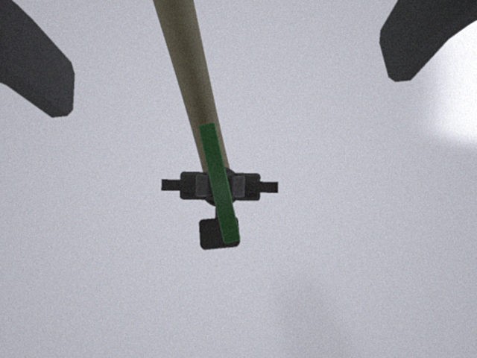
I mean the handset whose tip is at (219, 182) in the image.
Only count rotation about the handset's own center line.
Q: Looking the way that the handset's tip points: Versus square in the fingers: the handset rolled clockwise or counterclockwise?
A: Clockwise
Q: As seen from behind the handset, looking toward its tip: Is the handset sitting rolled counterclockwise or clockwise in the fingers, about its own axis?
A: Clockwise
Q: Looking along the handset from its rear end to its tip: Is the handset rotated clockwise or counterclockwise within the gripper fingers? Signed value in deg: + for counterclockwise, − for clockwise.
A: -14
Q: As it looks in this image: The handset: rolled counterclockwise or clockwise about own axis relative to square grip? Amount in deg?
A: 14° counterclockwise
